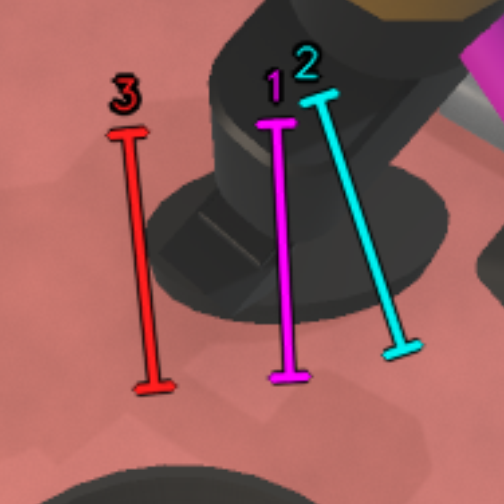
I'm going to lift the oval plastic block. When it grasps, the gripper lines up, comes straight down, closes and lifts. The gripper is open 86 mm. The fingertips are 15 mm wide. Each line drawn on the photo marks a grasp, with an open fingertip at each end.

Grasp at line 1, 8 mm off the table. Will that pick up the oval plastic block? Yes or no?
Yes
